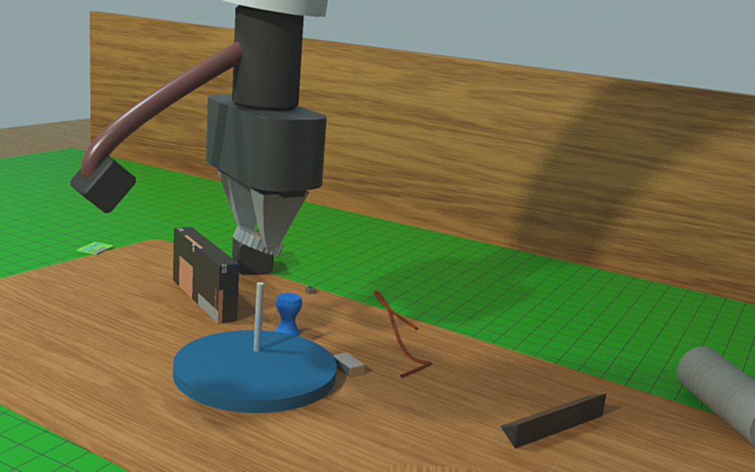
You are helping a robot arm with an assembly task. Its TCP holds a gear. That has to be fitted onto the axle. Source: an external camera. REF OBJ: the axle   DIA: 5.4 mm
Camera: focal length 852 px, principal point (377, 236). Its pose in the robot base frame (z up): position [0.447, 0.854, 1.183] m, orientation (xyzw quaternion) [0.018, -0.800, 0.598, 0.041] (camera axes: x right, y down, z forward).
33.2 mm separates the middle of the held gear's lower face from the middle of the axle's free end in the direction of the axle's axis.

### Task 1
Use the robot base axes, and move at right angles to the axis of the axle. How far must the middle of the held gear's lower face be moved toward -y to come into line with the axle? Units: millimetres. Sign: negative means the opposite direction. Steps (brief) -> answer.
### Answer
Move to the right ≈ 4.4 mm, along [-1.00, -0.10, 0.00]
Move further from the camera ≈ 8.7 mm, along [0.10, -1.00, 0.00]
y: 4.4 × -0.1 + 8.7 × -1.0 = -9.1 mm
Answer: 9.1
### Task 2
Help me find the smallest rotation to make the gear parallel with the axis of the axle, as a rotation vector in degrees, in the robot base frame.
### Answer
[-11, 19, 0]
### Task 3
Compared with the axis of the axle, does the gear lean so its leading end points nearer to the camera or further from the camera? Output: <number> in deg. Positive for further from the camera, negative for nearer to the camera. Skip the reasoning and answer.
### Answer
-10
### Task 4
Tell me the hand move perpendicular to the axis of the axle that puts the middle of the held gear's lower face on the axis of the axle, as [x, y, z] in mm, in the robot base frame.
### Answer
[-3.5, -9.1, 0.0]
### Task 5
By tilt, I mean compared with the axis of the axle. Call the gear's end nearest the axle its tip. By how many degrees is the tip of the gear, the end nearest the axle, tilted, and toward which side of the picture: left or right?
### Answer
20° to the left
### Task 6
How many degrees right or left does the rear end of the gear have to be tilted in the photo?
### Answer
20° left.
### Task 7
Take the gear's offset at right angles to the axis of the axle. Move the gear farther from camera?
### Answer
Yes
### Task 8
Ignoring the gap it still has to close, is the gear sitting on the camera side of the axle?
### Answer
Yes
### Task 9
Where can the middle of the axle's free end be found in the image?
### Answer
(260, 283)
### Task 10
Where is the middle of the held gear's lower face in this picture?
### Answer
(256, 246)
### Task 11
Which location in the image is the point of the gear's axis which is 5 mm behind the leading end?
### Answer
(258, 239)
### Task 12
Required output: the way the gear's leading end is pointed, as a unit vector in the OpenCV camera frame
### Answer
[-0.39, 0.92, 0.07]
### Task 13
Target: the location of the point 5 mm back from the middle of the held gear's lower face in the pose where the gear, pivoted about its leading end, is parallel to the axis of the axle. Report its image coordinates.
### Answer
(256, 239)
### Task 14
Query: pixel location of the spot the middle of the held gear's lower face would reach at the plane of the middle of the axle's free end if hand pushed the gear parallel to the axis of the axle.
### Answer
(254, 287)
